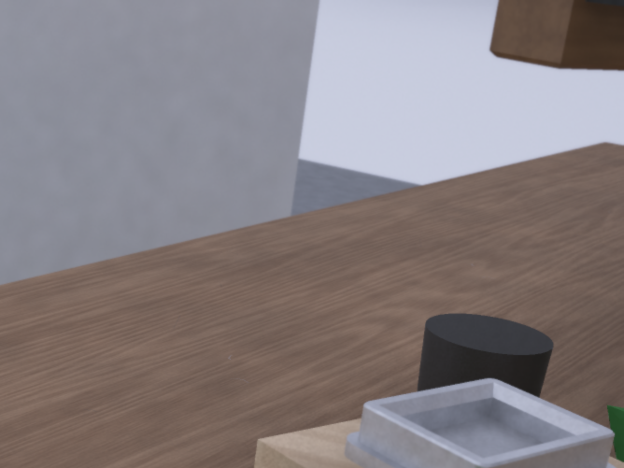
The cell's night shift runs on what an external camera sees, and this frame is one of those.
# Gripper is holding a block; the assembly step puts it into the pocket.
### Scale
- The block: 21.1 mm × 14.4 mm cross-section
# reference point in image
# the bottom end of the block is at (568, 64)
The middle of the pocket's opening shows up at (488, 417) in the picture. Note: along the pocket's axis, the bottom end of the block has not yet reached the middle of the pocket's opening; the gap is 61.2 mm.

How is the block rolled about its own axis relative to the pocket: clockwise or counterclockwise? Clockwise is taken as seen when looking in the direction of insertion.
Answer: Clockwise
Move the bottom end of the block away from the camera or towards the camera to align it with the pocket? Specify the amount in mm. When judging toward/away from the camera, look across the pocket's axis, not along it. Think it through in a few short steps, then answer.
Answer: Lower end at (568, 64), pocket at (488, 417)
Gap along the axis ≈ 61.2 mm
Pushed straight in, it lands at (495, 417)
Its miss has a component of 1.0 px away from the camera
Scale that way ≈ 1.94 px/mm
Offset = 1.0 / 1.94 = 0.5 mm
Answer: 0.5 mm towards
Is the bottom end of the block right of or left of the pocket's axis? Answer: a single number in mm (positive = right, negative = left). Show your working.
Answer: Lower end at (568, 64), pocket at (488, 417)
Gap along the axis ≈ 61.2 mm
Pushed straight in, it lands at (495, 417)
Its miss has a component of 6.3 px right
Scale that way ≈ 5.89 px/mm
Offset = 6.3 / 5.89 = 1.1 mm
Answer: 1.1
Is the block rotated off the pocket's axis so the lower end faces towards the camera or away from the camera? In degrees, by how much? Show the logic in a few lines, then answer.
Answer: If it were straight, the block would be seen about 86° from end-on
It's seen about 86° from end-on
Its top leans 86 - 86 = 0°
Answer: 0°
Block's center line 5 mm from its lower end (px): (574, 32)
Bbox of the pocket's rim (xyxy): [394, 387, 583, 451]
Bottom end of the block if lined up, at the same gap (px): (561, 63)
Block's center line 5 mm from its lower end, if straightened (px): (574, 32)
